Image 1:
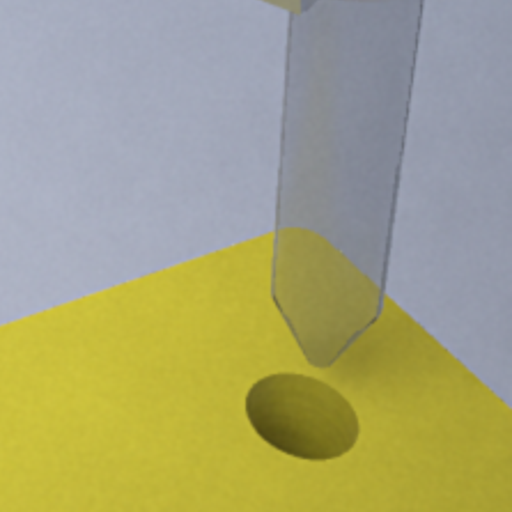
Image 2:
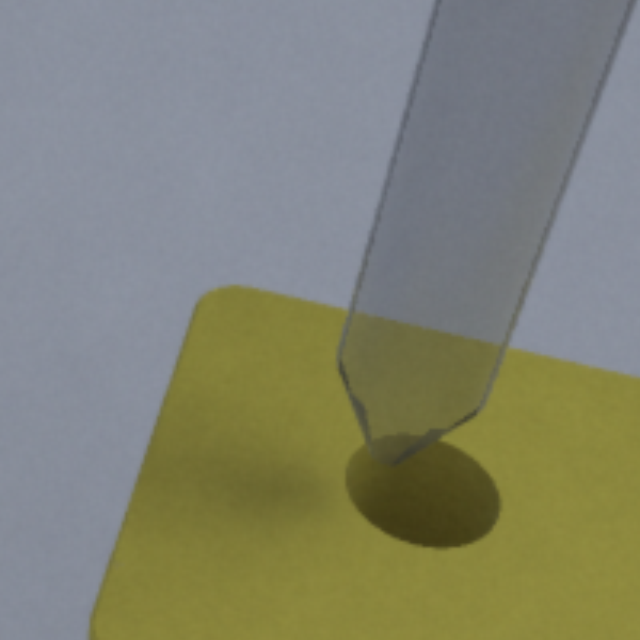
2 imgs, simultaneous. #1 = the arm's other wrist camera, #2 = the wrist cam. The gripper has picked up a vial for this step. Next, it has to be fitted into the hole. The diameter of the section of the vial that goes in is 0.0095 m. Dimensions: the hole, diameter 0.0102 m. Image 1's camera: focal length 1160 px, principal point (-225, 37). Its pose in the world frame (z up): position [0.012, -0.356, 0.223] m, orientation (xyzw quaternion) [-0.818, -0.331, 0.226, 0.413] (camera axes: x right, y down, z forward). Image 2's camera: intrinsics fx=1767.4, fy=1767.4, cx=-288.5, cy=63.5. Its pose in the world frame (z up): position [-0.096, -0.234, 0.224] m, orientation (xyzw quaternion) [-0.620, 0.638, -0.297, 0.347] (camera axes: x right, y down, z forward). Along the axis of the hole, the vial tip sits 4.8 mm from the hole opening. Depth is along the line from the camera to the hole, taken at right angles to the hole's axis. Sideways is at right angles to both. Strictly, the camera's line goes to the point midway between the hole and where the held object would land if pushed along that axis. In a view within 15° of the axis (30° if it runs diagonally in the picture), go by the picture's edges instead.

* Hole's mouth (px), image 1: (301, 415)
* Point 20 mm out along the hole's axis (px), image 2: (472, 277)
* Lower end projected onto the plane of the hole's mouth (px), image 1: (311, 391)
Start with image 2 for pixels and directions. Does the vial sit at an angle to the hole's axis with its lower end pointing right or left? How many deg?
Left, 3°
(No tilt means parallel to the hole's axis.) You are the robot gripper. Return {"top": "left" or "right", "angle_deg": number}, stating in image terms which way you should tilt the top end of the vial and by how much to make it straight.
{"top": "left", "angle_deg": 3}
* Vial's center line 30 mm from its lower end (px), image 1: (344, 108)
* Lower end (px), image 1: (319, 358)
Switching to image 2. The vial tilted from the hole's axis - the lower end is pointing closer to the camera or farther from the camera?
Farther
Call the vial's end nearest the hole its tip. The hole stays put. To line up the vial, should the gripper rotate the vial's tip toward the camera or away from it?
Rotate the tip 4° toward the camera.
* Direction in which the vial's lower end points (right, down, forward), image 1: [0.17, 0.84, 0.52]
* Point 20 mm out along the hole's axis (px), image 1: (336, 268)
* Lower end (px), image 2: (386, 451)
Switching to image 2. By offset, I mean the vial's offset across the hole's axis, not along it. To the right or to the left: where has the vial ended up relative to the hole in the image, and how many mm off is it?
To the left, 2.7 mm
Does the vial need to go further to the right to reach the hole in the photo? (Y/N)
Y
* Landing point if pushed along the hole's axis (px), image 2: (376, 498)
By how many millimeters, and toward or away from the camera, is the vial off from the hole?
2.0 mm toward the camera.
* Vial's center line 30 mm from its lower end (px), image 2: (492, 125)
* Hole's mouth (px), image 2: (421, 489)
